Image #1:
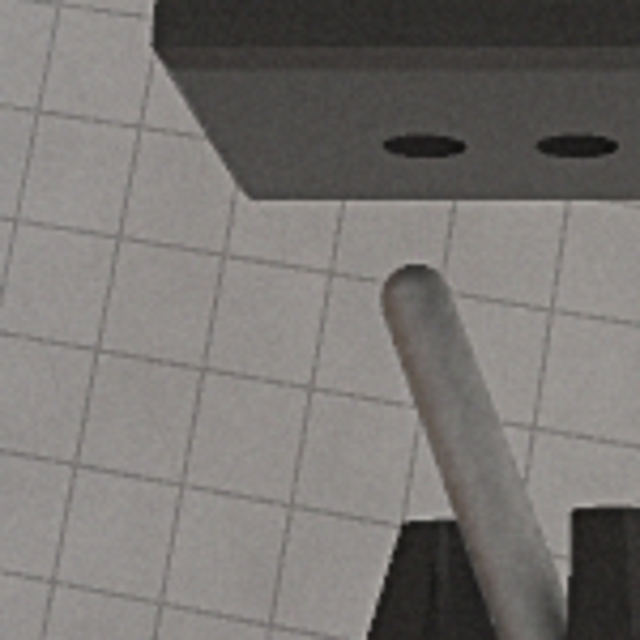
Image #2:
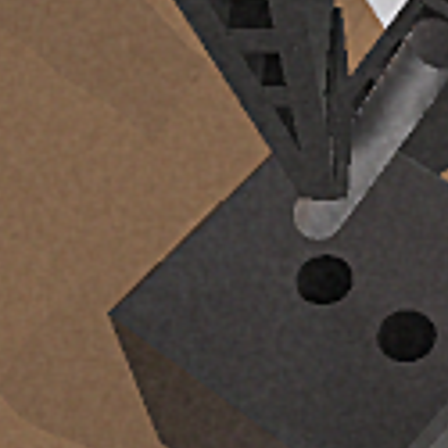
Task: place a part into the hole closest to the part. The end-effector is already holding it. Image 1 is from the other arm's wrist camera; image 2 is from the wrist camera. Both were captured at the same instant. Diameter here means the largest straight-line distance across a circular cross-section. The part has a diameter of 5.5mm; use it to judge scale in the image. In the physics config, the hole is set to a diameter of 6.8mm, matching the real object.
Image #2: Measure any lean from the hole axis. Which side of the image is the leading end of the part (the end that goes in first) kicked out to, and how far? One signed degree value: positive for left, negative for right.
21°

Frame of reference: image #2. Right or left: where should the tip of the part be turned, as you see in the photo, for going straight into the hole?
right

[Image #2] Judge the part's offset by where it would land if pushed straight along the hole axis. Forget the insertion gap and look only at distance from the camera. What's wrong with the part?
Too far from the camera.

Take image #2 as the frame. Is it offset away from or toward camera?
Away

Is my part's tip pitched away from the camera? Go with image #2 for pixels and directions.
Yes.
